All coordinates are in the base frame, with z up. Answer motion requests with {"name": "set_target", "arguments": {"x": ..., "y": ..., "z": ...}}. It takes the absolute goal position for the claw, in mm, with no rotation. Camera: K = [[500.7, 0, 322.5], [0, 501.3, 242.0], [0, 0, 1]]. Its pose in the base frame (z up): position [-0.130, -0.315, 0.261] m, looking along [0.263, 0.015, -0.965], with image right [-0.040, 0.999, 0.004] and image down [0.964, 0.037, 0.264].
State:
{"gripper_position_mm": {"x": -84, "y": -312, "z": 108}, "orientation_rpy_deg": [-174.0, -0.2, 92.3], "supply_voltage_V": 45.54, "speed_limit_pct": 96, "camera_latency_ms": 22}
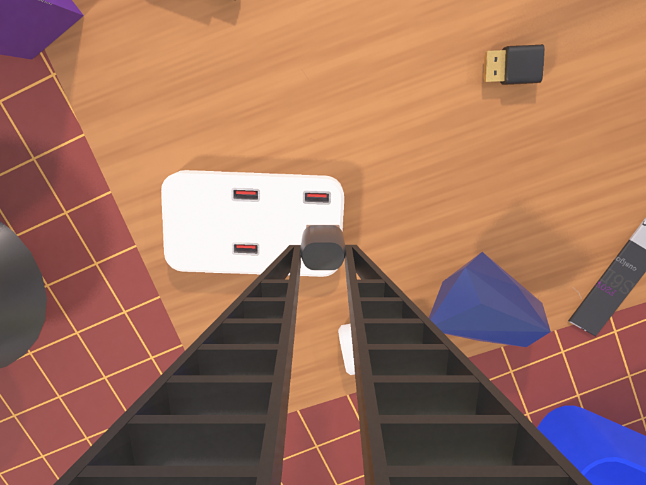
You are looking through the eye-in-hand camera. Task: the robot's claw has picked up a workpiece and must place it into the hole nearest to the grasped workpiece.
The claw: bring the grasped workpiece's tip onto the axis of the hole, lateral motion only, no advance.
{"name": "set_target", "arguments": {"x": -83, "y": -315, "z": 108}}
